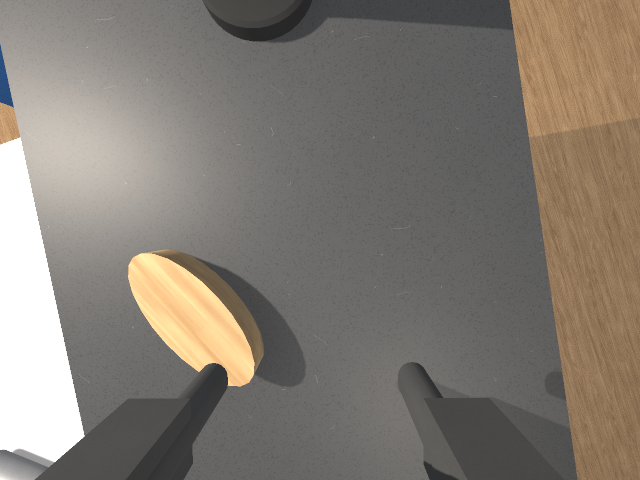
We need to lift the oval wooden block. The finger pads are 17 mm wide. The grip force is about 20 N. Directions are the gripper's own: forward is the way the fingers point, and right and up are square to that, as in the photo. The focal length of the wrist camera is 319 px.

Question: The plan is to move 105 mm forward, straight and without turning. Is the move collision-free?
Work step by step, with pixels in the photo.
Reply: Path of the gripper's tip: [312, 379] to [319, 317]
Height above the table: 102 mm to -4 mm
After 70 mm, a finger hits the oval wooden block at [241, 338].
Answer: No

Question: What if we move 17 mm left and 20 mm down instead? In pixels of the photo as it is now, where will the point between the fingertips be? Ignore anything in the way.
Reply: [279, 417]

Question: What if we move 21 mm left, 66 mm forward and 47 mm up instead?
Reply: [285, 267]

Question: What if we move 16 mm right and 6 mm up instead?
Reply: [343, 367]

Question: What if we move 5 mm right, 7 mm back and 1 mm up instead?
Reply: [321, 384]

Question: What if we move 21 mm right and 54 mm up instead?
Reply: [353, 271]

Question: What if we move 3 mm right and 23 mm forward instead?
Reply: [319, 359]

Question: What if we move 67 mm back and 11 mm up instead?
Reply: [298, 455]
